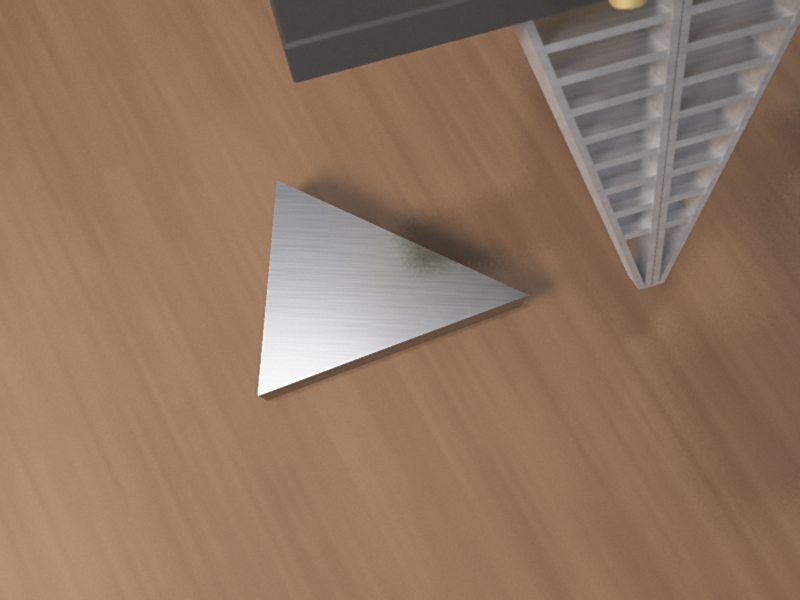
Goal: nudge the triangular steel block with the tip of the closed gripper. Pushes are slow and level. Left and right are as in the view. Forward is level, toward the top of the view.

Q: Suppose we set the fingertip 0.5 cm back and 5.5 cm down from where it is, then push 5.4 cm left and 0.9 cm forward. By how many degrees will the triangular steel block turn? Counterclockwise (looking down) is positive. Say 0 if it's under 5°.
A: 23
